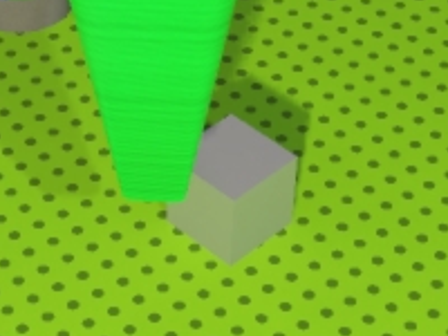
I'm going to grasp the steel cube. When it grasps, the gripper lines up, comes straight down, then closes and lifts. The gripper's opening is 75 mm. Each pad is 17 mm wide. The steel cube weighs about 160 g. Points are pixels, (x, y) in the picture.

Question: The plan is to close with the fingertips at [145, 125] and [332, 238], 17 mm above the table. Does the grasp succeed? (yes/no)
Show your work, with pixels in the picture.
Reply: Way in: clear.
The fingers overlap it by 10 mm from their tips.
Width at the pads: 27 mm
Once gripped, the pads press on it head-on.
Weight: about 160 g
Center of mass: [230, 189], 2 mm horizontally from the middle of where it's gripped
The pads can hold that.
Answer: yes
